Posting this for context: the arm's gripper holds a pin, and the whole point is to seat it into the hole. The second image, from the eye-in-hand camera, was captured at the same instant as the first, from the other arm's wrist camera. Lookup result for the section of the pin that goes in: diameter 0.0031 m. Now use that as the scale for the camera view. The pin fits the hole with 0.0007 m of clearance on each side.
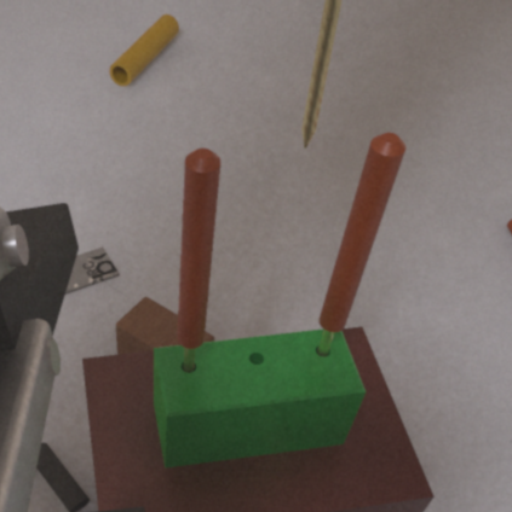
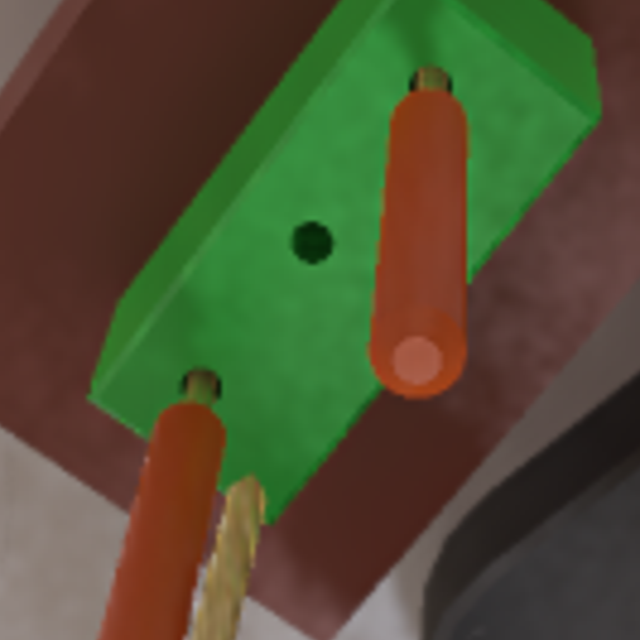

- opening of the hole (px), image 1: [256, 358]
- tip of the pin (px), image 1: [305, 148]
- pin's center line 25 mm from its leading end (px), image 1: [326, 36]
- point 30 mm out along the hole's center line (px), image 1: [270, 289]
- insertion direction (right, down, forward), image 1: [-0.02, 0.60, 0.80]
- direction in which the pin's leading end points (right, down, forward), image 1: [-0.01, 0.62, 0.78]
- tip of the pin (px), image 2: [252, 476]
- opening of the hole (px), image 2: [312, 242]
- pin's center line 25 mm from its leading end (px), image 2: [219, 611]
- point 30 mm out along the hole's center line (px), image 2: [295, 347]
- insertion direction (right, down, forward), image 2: [0.01, -0.55, 0.84]
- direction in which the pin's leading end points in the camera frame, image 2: [0.04, -0.54, 0.84]
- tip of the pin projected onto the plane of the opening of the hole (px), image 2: [301, 197]
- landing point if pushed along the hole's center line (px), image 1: [264, 347]
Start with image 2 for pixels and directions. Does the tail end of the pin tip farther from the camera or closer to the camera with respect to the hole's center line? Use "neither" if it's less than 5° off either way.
neither
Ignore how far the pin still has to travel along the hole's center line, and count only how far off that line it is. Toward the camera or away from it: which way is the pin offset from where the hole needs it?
Toward
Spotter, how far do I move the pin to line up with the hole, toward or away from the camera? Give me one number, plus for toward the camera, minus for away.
-4.5 mm
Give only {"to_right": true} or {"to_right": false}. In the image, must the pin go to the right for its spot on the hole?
{"to_right": true}
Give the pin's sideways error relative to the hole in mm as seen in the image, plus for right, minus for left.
-1.9 mm
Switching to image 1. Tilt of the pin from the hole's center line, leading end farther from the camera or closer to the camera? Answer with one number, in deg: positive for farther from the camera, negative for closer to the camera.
-1.3
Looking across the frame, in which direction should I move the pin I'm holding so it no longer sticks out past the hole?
To the left.
